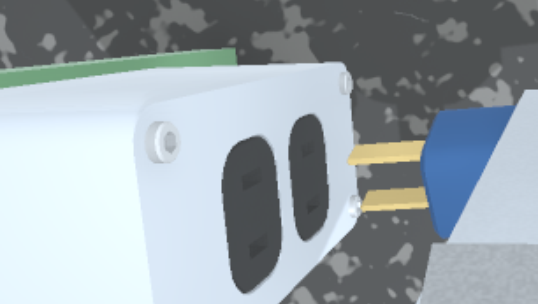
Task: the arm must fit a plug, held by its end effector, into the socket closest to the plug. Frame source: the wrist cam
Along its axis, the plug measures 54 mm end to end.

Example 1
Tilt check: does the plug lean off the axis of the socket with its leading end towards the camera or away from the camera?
Away

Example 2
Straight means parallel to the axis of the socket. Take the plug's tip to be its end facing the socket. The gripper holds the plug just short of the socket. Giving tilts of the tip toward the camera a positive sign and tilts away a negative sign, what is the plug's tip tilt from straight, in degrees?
-4°

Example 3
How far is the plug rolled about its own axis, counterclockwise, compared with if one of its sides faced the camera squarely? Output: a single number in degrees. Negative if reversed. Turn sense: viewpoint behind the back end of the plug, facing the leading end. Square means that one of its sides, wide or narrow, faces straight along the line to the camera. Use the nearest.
32

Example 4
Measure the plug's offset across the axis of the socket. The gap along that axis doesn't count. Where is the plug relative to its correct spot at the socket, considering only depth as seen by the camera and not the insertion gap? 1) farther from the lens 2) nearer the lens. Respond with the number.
1

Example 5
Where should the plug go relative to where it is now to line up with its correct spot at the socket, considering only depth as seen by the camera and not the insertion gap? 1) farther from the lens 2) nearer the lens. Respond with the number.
2

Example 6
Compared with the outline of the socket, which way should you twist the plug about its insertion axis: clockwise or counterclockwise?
Twist it clockwise.

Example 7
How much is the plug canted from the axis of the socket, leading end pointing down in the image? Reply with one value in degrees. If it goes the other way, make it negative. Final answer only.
2

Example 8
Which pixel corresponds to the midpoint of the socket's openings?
(310, 176)

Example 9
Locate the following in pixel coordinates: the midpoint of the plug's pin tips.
(357, 178)

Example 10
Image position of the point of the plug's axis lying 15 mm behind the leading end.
(420, 174)

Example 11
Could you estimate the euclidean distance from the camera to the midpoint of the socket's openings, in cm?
16.0 cm

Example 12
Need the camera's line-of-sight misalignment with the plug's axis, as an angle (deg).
69

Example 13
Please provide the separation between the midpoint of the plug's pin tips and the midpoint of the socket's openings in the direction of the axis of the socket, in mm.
9

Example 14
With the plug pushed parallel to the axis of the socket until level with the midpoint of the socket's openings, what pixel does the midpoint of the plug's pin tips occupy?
(319, 179)
